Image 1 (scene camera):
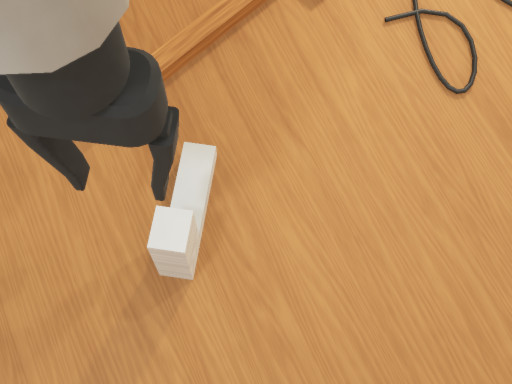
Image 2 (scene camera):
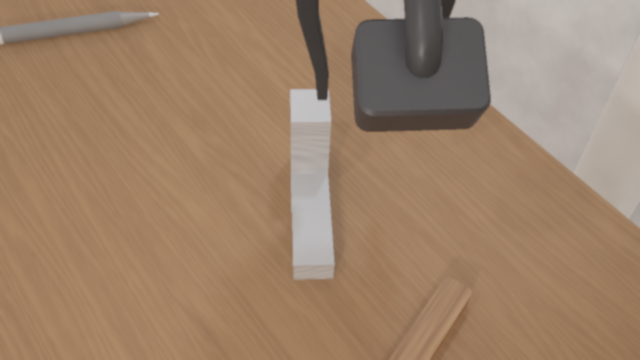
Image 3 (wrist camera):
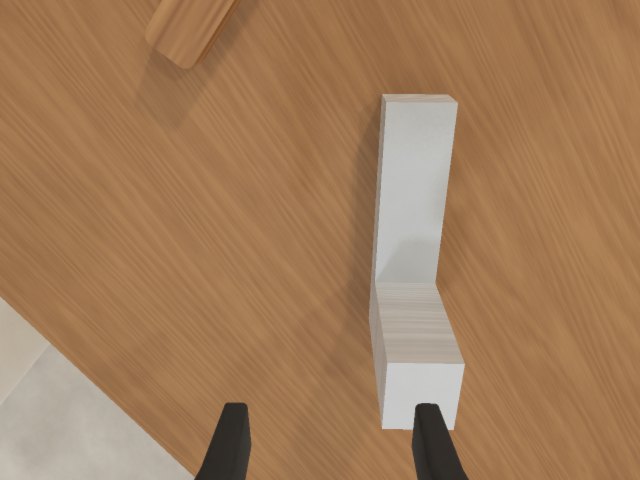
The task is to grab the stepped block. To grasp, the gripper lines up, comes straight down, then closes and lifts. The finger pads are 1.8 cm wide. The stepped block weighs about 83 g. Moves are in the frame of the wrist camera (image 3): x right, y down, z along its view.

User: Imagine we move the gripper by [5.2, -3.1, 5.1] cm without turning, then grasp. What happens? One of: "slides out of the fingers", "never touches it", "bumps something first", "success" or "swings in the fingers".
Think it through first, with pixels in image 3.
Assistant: Open fingertips: [400, 299] and [521, 299]
Their height above the table: 3.9 cm
Way in: a finger hits the stepped block at [391, 366].
Answer: bumps something first

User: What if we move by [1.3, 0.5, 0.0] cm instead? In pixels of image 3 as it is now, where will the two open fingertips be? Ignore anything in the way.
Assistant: [293, 443] and [457, 444]

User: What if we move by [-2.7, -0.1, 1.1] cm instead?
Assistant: [166, 411] and [317, 411]

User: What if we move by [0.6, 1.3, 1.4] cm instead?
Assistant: [274, 451] and [423, 452]

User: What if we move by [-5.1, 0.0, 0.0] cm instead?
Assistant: [71, 426] and [233, 427]
